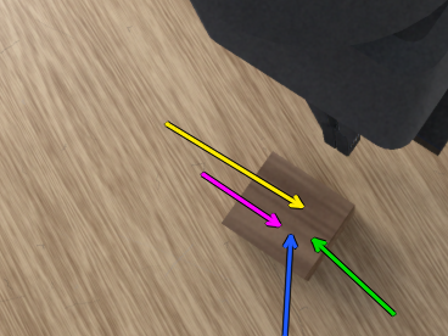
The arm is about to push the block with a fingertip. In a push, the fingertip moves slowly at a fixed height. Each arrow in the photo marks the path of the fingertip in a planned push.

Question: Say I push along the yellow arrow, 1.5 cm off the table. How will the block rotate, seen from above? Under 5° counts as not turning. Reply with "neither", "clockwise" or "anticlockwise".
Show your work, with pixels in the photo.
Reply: The push goes from [167, 124] to [301, 206].
In the photo, it goes mostly right.
The center of mass is at [291, 218].
The push's line passes above the center of mass.
Pushing right, above the center of mass, turns it clockwise.
Answer: clockwise
